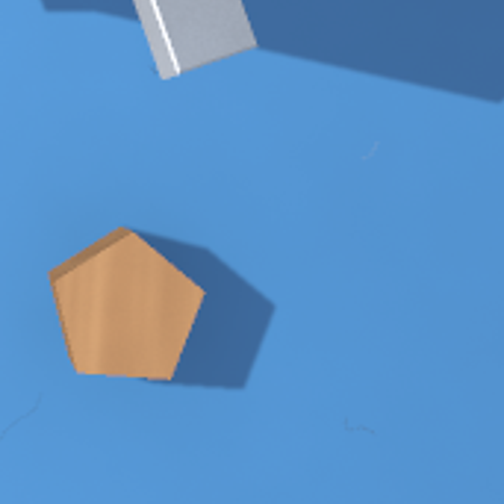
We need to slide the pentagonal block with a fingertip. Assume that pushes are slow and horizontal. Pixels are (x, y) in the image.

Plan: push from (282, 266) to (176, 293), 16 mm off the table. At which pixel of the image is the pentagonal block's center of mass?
(121, 305)

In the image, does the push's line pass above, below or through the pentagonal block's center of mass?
Through it

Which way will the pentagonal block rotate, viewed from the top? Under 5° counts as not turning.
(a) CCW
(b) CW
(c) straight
c
